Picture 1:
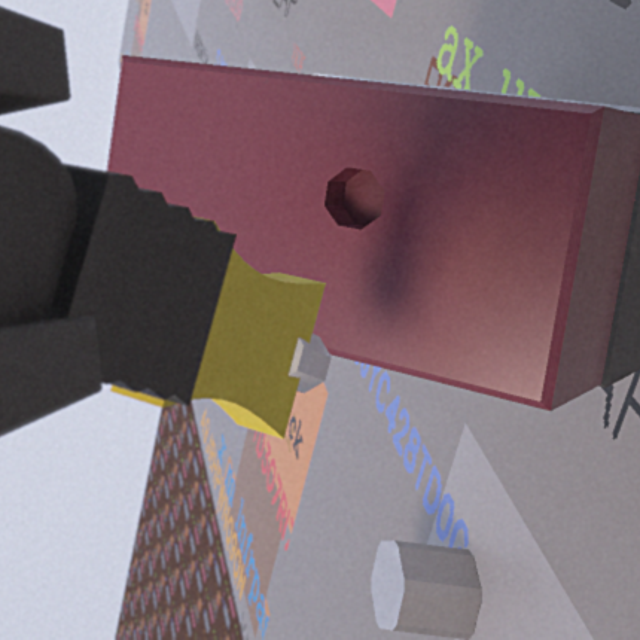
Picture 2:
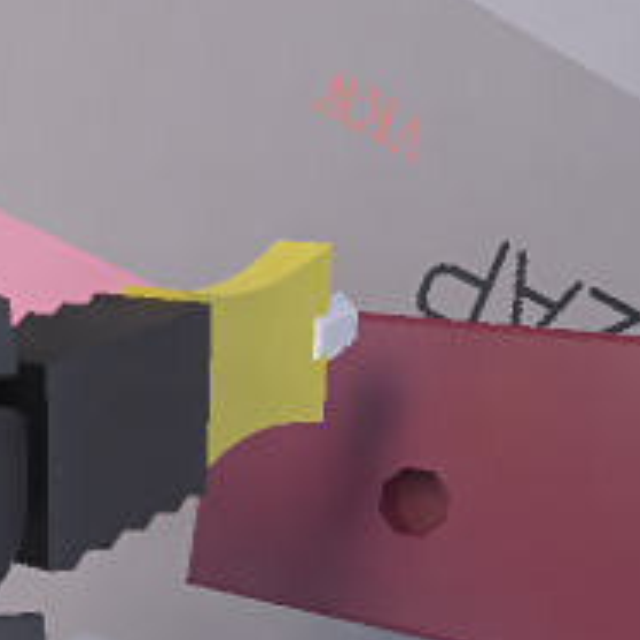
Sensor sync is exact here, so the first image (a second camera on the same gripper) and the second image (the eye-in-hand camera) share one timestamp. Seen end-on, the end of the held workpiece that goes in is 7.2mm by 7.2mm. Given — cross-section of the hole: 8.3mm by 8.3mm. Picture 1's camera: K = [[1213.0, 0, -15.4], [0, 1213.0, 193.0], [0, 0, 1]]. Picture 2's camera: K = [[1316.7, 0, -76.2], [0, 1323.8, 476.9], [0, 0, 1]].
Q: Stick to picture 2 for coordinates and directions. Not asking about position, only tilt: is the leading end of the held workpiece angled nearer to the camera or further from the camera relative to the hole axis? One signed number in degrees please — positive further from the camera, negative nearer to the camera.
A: -1
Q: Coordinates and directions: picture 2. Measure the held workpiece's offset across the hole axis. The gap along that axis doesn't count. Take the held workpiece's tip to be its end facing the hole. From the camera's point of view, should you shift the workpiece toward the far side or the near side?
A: The near side
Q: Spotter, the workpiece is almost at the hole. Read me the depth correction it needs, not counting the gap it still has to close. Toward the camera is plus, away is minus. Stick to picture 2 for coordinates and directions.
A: +5 mm
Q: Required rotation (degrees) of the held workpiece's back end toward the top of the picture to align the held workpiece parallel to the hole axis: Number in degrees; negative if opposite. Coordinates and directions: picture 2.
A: 15
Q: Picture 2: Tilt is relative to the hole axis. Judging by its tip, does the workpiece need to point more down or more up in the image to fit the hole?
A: down
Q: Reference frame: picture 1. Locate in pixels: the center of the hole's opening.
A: (354, 198)
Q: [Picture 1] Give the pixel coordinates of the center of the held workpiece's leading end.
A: (301, 362)
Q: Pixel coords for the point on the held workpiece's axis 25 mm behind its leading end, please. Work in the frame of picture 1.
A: (216, 328)
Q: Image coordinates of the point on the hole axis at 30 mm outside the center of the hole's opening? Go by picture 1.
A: (256, 199)
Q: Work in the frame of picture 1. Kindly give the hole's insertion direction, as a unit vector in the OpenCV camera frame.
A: [0.63, 0.00, 0.78]
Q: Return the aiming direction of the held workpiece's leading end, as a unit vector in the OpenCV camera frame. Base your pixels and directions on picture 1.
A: [0.57, 0.25, 0.78]
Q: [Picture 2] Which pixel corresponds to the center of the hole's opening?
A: (413, 502)
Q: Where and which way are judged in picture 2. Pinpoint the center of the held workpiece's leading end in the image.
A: (326, 321)
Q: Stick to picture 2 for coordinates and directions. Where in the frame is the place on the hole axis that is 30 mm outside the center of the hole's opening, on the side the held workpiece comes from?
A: (319, 507)
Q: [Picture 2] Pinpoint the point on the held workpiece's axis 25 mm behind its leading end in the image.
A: (219, 365)
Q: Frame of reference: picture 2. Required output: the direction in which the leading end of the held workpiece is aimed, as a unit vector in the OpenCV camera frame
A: [0.64, -0.25, 0.73]
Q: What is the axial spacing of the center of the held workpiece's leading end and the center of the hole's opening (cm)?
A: 2.2
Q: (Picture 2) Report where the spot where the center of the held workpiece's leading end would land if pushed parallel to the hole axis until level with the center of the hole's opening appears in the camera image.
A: (395, 338)
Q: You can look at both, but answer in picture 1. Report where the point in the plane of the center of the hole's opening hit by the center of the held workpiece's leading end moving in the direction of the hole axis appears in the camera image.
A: (370, 345)
